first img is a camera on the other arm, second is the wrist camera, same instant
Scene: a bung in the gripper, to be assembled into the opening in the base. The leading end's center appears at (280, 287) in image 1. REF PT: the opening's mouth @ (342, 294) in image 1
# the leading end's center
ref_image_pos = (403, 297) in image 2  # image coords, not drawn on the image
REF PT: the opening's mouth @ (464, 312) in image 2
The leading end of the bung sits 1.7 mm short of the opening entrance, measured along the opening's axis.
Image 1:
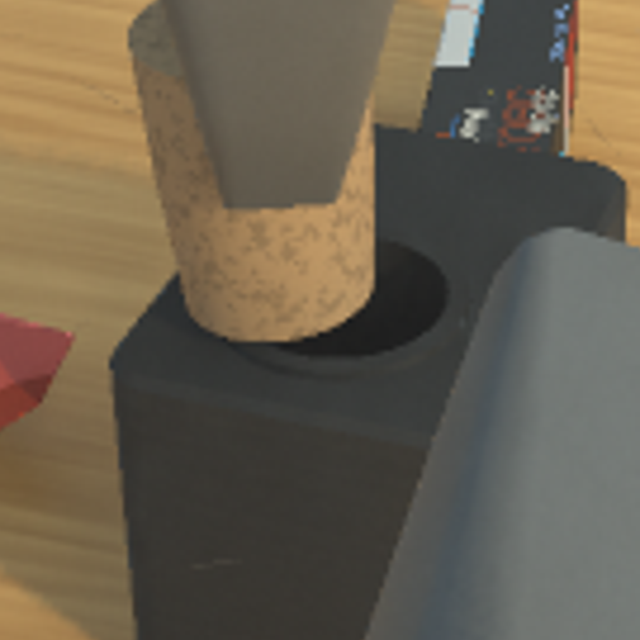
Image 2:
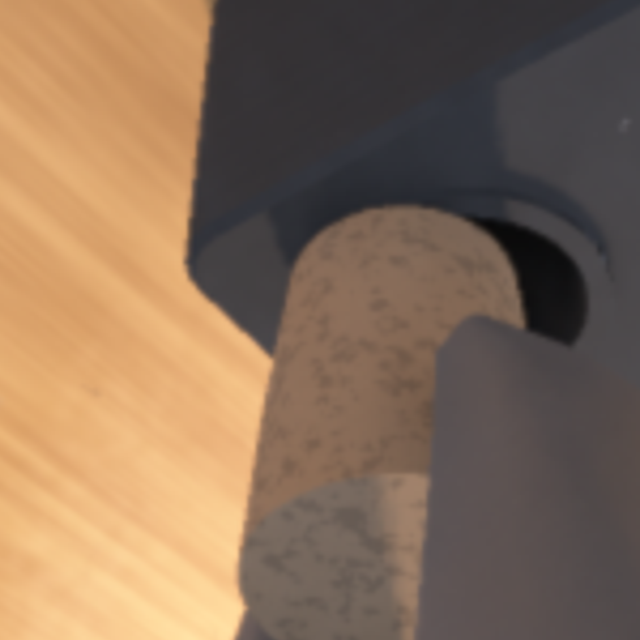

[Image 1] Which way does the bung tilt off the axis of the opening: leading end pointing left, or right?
Right

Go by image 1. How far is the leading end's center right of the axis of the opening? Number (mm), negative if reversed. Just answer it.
-7

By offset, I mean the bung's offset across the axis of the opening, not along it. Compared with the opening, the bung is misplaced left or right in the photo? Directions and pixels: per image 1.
Left
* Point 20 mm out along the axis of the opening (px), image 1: (337, 155)
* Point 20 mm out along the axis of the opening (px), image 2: (477, 461)
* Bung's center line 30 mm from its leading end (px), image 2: (401, 527)
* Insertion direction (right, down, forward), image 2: [0.01, -0.77, 0.64]
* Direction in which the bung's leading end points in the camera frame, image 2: [0.06, -0.74, 0.67]
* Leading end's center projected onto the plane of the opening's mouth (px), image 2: (402, 285)
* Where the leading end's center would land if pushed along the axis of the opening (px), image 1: (280, 298)

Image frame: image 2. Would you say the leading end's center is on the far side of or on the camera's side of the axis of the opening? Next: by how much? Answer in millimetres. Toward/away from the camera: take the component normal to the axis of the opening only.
Camera's side, 4 mm

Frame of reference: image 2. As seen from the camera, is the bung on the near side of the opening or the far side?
near
